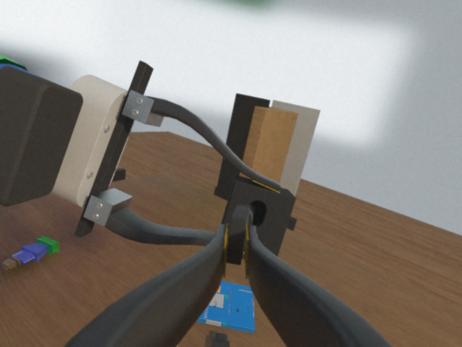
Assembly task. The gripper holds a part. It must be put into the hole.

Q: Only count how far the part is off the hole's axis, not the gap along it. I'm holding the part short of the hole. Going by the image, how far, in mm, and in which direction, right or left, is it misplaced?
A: 9.0 mm, left
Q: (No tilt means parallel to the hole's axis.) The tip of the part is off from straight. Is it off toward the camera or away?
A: away
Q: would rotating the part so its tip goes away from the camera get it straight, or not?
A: no
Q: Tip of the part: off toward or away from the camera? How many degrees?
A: Away, 2°
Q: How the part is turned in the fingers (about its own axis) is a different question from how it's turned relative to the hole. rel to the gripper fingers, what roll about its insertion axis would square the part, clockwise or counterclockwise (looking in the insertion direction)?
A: counterclockwise
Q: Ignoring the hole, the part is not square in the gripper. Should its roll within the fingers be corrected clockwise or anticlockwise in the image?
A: Anticlockwise
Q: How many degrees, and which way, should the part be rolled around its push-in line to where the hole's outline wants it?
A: 9° clockwise.
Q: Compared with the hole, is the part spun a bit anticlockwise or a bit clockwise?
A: anticlockwise
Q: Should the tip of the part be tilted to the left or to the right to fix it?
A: The tip should be tilted to the left.
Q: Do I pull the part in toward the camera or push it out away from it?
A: Push it out away from the camera, 3.3 mm.
